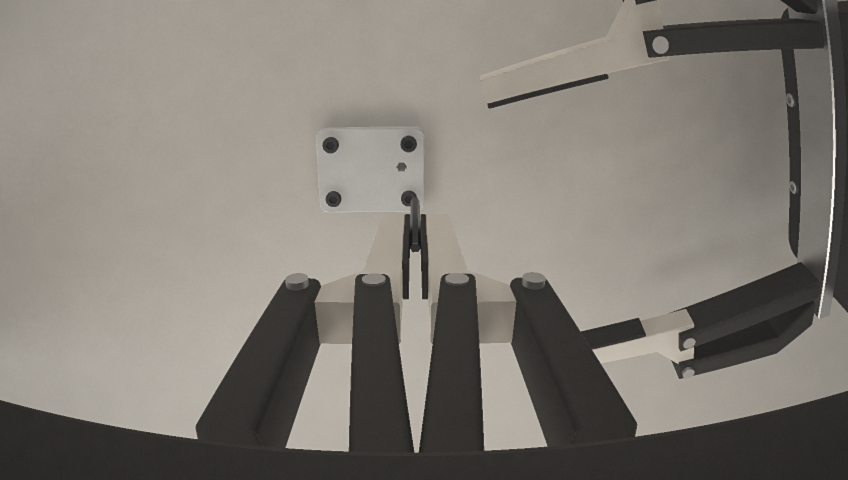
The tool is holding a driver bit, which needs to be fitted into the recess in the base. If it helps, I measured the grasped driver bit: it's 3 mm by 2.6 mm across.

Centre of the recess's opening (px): [401, 167]
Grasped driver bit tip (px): [415, 201]
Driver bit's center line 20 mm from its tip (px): [415, 221]
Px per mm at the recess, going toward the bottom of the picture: 2.7
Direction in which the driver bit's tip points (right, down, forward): [-0.02, -0.38, 0.93]
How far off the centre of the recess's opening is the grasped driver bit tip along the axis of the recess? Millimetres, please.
Can't tell exactly from nearly end-on: roughly 8 to 26 mm. A look from the side would help.
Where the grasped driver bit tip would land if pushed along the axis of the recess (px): [415, 190]
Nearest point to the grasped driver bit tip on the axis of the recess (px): [400, 176]
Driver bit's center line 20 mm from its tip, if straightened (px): [415, 221]
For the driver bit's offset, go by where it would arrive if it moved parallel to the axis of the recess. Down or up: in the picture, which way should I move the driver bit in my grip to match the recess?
up
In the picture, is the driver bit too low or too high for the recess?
It's too low in the picture.
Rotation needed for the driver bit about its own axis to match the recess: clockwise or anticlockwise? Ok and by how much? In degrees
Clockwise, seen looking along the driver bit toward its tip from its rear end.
Hard to tell from this view: probably between 3 degrees clockwise and 25 degrees anticlockwise. I'd look again from closer, or from another side.
